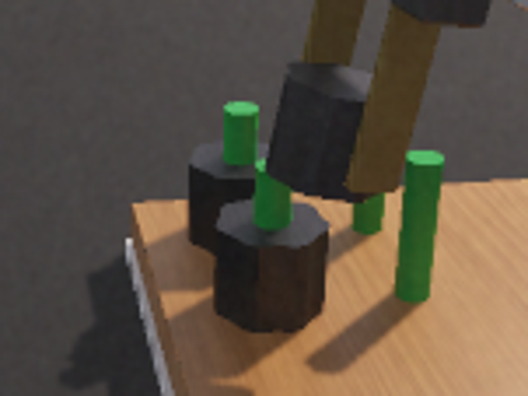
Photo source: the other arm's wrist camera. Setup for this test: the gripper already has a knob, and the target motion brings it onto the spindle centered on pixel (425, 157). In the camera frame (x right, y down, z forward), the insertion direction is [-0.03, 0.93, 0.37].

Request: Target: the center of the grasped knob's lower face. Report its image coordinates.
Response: [321, 178]
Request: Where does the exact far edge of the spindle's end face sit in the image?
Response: [425, 150]
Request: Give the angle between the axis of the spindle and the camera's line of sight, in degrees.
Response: 67.0°
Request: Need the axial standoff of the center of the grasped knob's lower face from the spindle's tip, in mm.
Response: 2.4 mm
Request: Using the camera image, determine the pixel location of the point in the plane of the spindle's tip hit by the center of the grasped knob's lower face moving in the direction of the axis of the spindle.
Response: [321, 187]
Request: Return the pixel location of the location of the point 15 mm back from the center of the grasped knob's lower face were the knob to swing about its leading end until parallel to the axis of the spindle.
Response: [326, 113]
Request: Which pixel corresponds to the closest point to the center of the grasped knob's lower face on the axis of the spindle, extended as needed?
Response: [426, 148]
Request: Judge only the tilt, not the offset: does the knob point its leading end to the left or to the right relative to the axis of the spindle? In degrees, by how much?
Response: Left, 9.3°
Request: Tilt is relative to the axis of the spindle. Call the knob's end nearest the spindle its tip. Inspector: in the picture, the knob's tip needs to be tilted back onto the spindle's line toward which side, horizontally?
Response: Right
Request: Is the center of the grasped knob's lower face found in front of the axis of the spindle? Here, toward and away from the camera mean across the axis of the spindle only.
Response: Yes
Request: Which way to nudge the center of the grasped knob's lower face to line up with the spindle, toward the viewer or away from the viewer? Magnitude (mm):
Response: Away, 21.8 mm
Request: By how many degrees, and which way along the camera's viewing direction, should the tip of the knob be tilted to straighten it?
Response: 4.4° away from the camera
